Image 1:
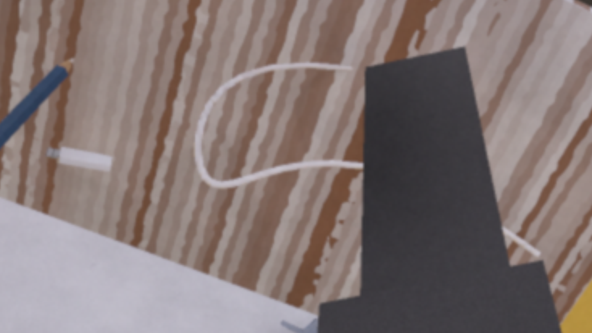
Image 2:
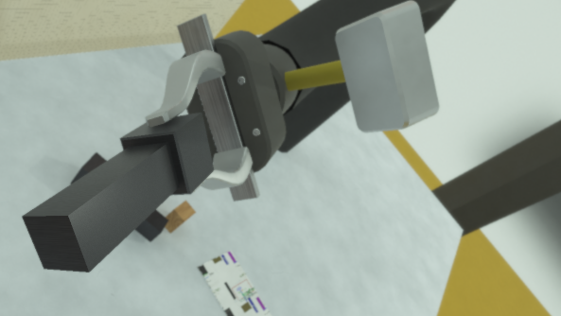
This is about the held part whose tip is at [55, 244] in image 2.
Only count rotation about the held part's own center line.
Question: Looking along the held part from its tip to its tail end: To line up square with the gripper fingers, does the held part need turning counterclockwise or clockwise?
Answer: counterclockwise
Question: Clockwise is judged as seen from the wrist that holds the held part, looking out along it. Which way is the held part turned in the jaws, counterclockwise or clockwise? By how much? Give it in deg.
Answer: counterclockwise, 7°
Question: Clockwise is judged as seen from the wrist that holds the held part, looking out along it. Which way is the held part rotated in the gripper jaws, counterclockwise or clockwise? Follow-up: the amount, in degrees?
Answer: counterclockwise, 7°
